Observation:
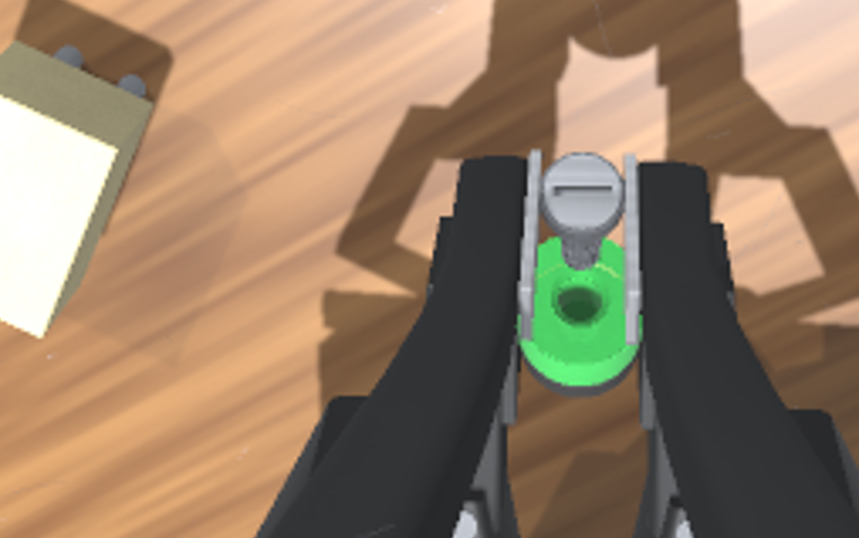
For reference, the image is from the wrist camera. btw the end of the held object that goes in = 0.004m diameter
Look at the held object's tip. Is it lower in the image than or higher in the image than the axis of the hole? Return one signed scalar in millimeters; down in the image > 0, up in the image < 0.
1.4
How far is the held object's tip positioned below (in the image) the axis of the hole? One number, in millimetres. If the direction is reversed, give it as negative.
1.4
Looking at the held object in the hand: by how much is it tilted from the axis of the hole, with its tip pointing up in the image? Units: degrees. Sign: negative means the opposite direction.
0
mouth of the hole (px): [580, 297]
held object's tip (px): [580, 251]
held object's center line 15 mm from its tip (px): [581, 212]
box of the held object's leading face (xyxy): [560, 232, 600, 271]
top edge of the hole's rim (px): [579, 275]
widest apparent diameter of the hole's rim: 45 px
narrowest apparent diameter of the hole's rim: 44 px
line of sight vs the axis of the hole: 12 degrees
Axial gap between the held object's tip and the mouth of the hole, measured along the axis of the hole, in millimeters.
Unclear when looking along the axis: probably 11 to 34 mm. A look from the side would help.
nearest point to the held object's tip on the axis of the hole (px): [581, 237]
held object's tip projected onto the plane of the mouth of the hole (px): [579, 310]
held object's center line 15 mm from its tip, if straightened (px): [581, 212]
